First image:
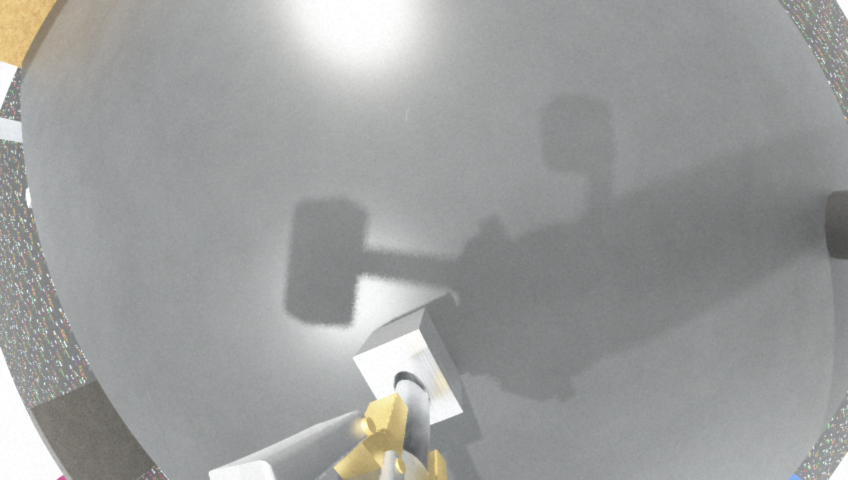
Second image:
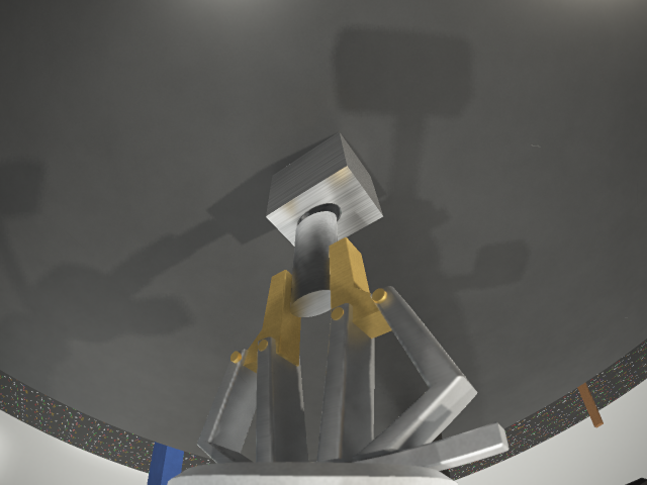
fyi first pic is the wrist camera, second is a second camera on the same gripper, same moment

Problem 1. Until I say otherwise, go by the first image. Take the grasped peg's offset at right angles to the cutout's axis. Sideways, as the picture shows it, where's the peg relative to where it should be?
Too far right
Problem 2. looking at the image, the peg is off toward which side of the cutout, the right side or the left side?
the right side
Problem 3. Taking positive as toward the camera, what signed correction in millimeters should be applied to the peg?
+1.6 mm
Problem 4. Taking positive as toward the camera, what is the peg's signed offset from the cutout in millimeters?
-1.6 mm
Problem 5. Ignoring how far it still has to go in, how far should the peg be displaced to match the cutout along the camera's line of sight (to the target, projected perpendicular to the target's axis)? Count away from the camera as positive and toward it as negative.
-1.6 mm
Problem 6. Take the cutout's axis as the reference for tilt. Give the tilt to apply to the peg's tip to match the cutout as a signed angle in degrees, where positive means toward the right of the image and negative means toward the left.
+3°
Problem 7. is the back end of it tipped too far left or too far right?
right
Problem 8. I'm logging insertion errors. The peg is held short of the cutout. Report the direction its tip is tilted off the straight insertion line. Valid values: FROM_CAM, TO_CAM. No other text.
TO_CAM
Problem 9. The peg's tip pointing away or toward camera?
toward
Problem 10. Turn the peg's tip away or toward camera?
away
